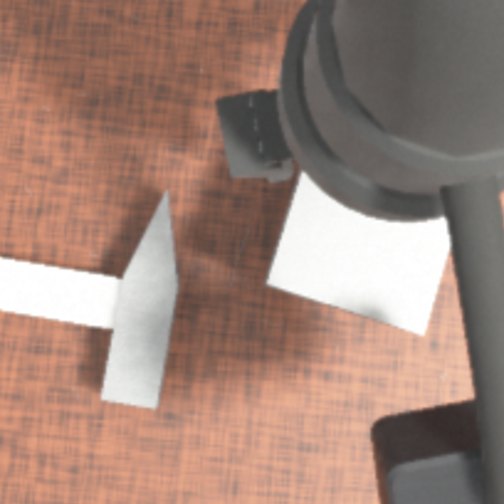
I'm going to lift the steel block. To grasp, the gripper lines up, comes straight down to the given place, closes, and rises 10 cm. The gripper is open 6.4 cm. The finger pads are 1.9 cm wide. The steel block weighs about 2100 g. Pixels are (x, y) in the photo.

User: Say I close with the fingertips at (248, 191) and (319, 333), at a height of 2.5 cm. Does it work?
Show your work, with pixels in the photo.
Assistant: Way in: clear.
The fingers overlap it by 4.1 cm from their tips.
They meet a corner or a slope.
That's too steep for friction to hold.
Answer: No.
